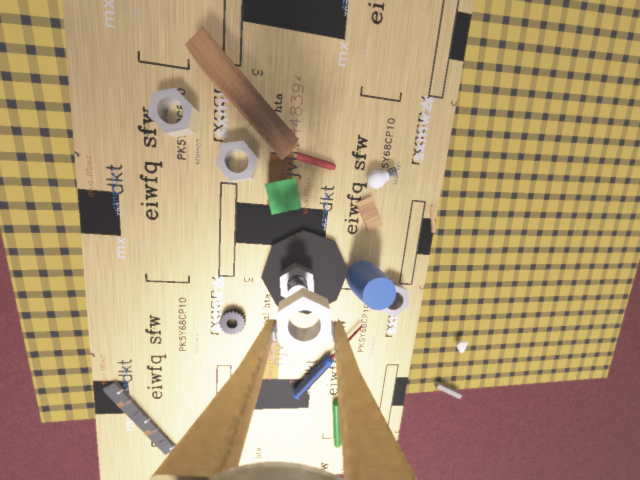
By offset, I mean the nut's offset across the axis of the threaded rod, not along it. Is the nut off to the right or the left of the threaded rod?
It's off to the right.

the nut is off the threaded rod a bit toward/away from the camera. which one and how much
toward, 10 mm
